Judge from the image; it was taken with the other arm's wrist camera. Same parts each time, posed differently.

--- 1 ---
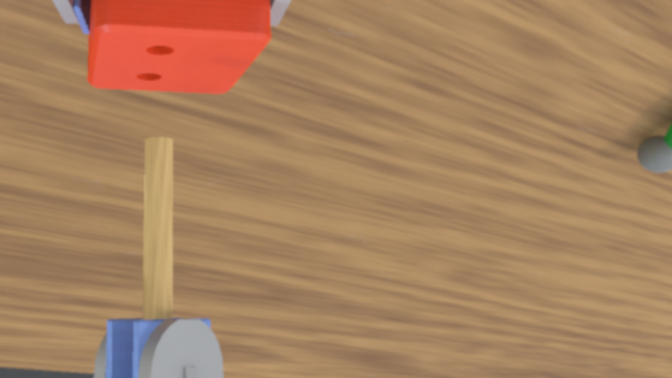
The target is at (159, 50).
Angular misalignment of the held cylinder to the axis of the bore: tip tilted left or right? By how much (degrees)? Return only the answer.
0 degrees

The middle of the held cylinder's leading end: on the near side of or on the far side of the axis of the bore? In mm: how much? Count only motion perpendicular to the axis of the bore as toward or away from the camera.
0.0 mm

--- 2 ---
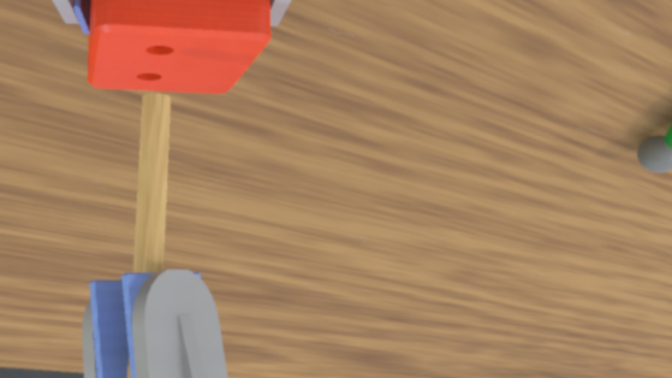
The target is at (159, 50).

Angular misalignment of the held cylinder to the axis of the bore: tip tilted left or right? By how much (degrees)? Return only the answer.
Right, 2 degrees

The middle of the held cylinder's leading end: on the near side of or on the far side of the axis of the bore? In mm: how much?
Near side, 2.7 mm

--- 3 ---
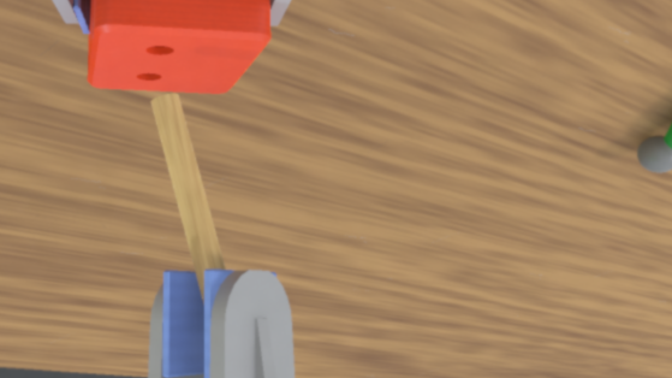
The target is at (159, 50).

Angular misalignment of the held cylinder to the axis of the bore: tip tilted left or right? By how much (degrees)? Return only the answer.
Left, 15 degrees

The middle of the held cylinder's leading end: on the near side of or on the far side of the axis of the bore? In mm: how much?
Near side, 3.9 mm

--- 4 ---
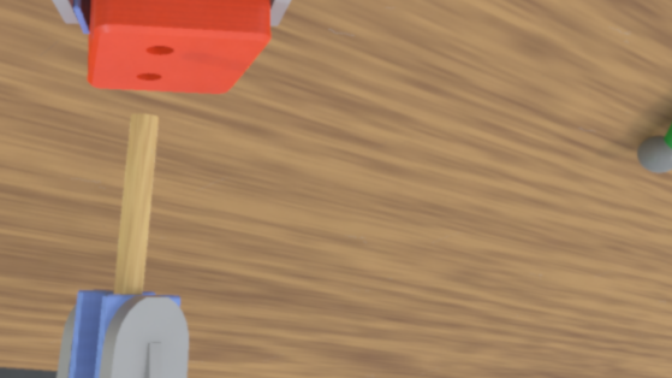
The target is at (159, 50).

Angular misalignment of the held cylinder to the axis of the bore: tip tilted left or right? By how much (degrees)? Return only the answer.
Right, 5 degrees

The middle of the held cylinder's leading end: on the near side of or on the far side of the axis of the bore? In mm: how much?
Near side, 1.0 mm

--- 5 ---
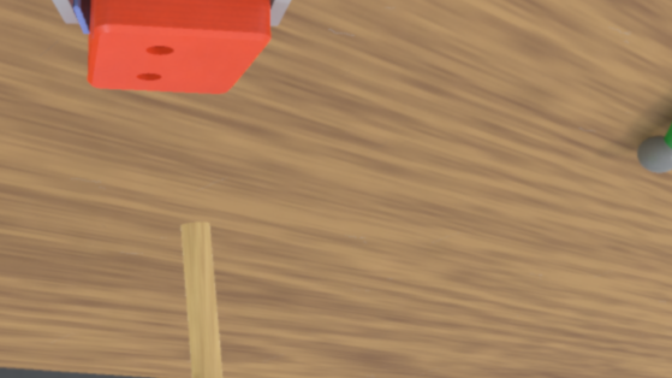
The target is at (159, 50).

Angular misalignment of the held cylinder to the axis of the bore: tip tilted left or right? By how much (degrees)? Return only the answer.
Left, 4 degrees

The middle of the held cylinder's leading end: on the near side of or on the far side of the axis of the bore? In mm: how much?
Near side, 1.2 mm

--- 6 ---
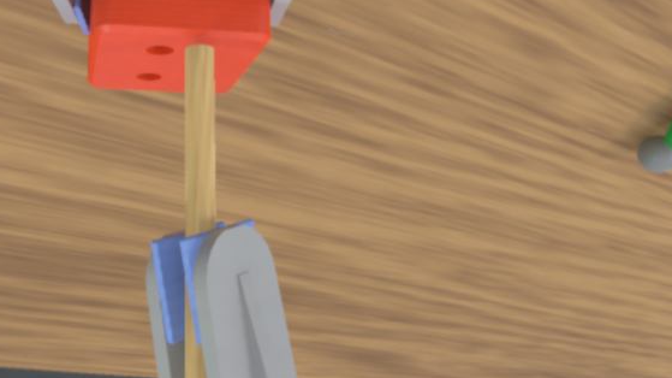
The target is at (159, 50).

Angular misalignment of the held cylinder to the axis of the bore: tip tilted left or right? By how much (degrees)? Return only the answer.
0 degrees

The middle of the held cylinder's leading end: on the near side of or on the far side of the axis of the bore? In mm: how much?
Near side, 7.7 mm

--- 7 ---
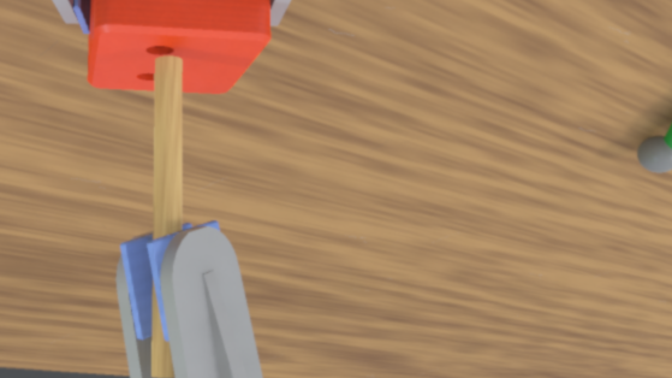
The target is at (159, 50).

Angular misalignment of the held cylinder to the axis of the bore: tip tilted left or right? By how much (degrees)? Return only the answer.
0 degrees

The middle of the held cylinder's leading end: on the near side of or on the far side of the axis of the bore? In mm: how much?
Near side, 0.2 mm

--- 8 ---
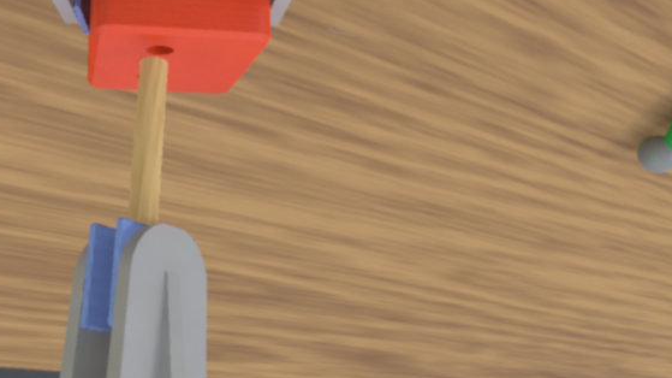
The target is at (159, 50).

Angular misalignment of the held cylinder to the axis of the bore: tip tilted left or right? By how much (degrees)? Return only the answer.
Right, 3 degrees

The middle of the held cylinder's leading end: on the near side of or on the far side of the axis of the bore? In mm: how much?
Near side, 1.4 mm
